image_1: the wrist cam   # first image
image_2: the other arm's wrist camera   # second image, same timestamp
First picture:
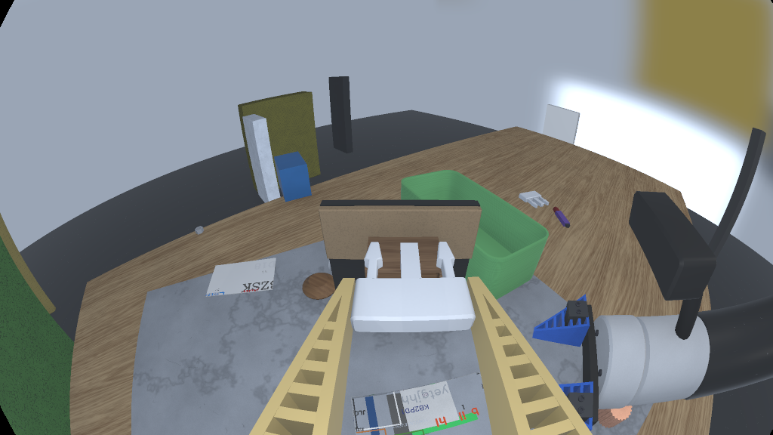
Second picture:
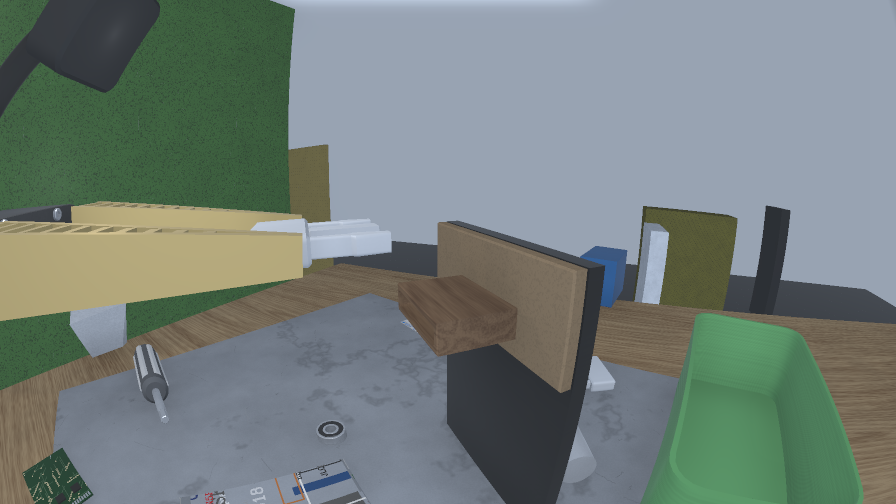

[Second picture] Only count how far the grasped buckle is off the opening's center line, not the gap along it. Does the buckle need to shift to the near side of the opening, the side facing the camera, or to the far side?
far
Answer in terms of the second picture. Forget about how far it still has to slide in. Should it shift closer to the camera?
No
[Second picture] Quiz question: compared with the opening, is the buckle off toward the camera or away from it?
Toward it
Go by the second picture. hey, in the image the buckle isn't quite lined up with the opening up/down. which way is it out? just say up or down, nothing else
up
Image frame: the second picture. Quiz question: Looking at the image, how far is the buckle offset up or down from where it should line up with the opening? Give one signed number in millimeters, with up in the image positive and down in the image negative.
+29.5 mm
